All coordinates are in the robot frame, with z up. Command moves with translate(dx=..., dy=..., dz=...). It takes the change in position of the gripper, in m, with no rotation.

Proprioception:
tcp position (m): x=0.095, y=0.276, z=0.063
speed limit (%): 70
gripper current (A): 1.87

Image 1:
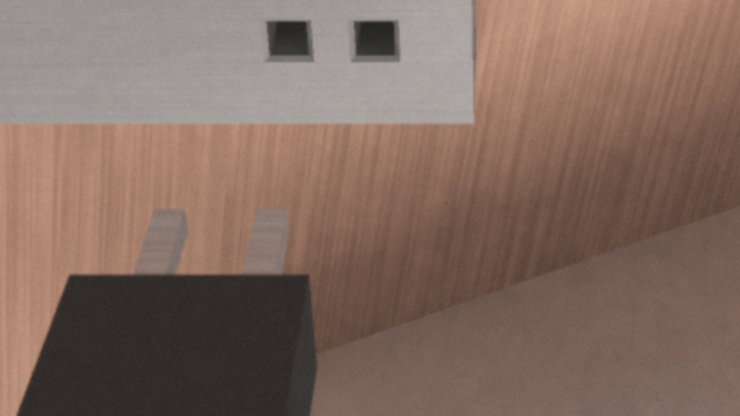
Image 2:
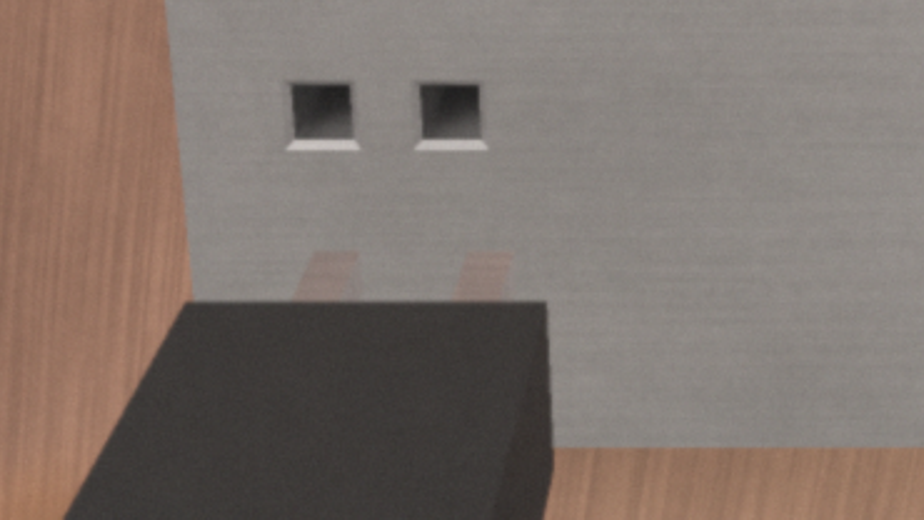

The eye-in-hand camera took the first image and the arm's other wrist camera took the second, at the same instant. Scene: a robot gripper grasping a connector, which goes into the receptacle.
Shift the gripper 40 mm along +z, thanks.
translate(dx=0.000, dy=0.000, dz=0.040)
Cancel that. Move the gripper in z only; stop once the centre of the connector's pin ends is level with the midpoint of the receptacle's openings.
translate(dx=0.000, dy=0.000, dz=-0.024)
